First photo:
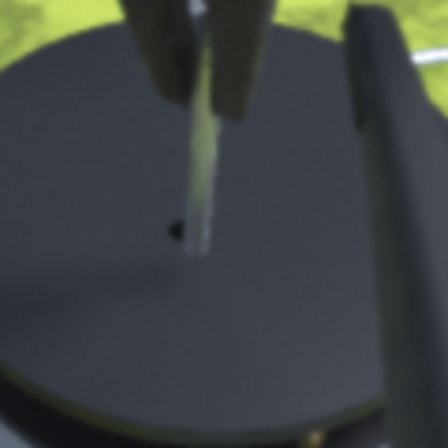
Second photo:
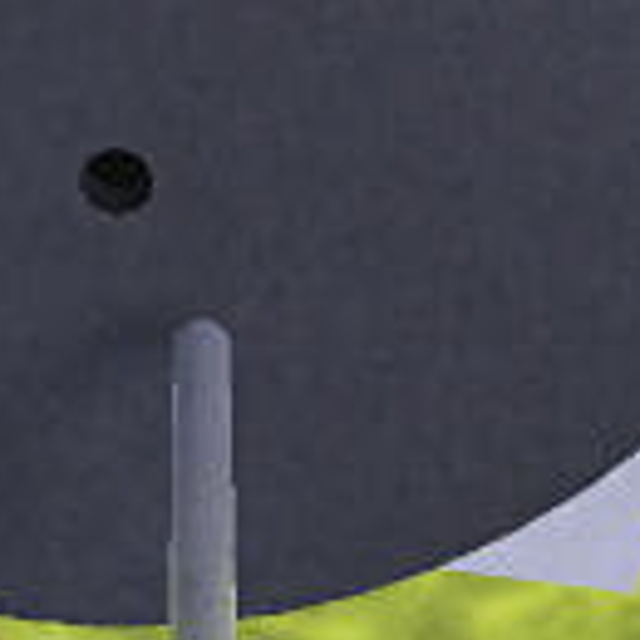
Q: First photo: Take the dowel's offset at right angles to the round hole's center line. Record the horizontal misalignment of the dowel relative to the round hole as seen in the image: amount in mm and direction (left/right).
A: 3 mm right
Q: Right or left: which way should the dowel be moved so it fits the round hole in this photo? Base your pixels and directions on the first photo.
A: left
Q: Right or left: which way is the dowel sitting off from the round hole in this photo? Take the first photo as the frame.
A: right
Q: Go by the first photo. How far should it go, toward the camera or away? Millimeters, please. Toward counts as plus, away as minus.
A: -13 mm
